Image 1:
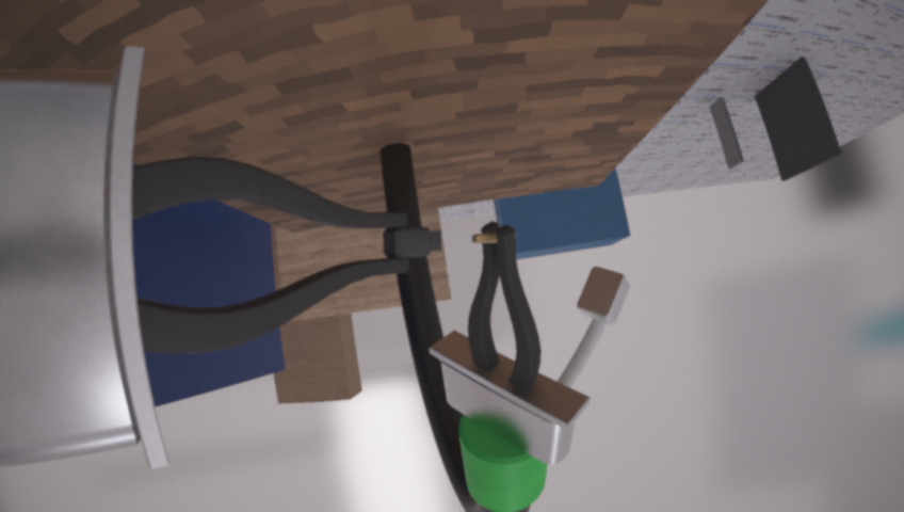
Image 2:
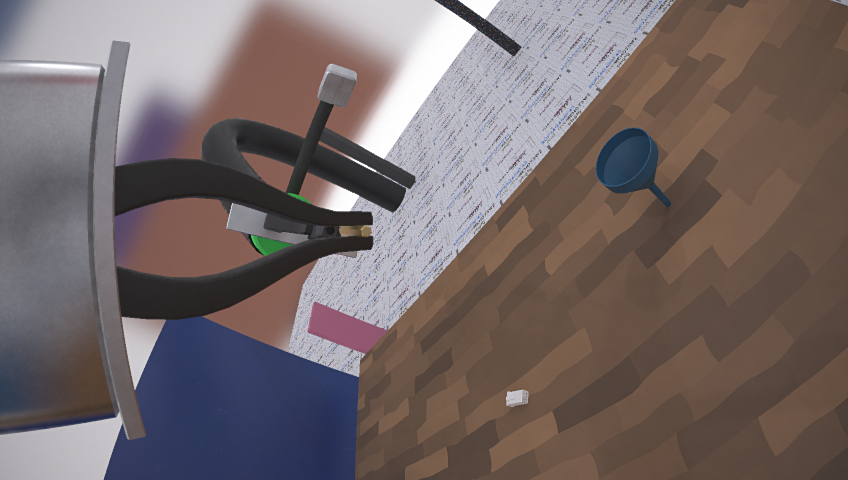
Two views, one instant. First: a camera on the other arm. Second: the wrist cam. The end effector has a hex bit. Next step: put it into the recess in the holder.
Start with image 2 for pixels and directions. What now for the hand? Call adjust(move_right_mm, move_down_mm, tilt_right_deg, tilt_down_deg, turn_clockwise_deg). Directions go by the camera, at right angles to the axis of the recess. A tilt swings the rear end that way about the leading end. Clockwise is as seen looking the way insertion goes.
adjust(0.0, 0.0, 0, 0, 0)
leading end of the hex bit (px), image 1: (474, 238)
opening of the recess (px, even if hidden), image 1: (435, 240)
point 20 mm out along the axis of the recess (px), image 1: (467, 239)
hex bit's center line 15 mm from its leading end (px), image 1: (494, 237)
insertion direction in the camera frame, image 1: [-0.68, 0.06, -0.73]
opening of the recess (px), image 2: (330, 230)
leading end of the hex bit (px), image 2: (343, 230)
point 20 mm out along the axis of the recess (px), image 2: (340, 230)
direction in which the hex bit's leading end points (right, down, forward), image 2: [-0.47, -0.03, 0.88]
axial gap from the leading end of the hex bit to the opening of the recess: 25 mm
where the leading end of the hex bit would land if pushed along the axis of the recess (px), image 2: (330, 230)
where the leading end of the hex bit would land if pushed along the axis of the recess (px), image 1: (435, 240)
